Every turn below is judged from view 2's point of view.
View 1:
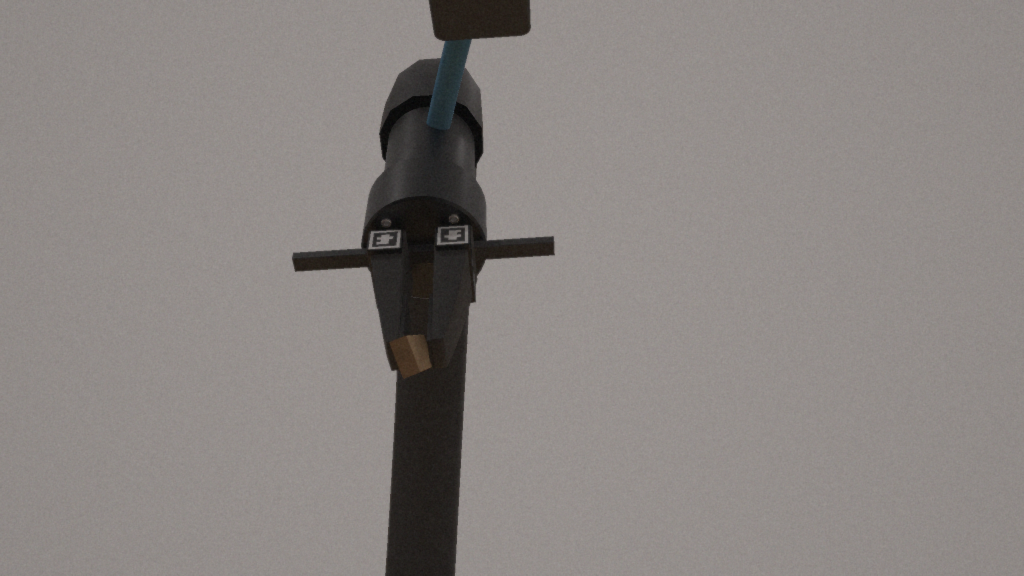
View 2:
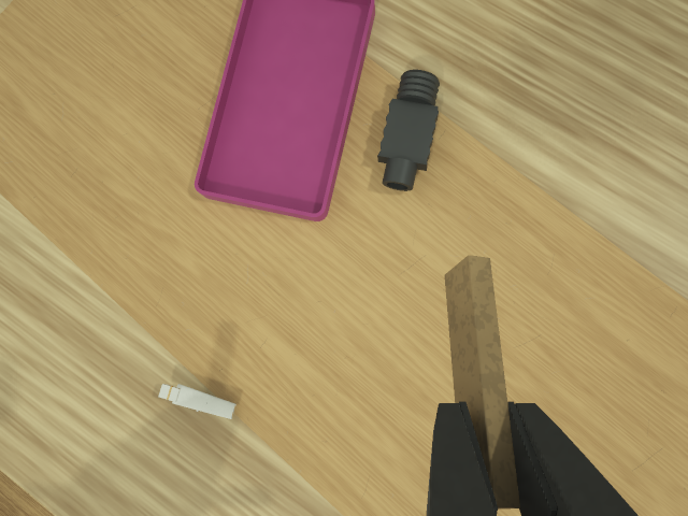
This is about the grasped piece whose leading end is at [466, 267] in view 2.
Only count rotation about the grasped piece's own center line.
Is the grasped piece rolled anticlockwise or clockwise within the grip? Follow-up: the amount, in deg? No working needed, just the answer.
clockwise, 18°
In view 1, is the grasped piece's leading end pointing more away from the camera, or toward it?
toward
